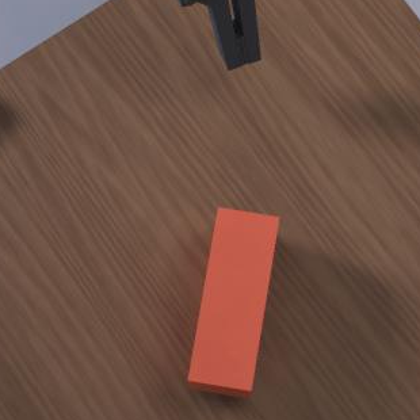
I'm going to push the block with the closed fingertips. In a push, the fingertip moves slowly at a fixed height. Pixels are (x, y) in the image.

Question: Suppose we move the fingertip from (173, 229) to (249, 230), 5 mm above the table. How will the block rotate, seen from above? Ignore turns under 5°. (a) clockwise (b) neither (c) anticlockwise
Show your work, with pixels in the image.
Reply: In the image, it goes mostly right.
The center of mass is at (234, 304). Projected to the push's height, it's at (233, 309).
The push's line passes above the center of mass.
Pushing right, above the center of mass, turns it clockwise.
Answer: a
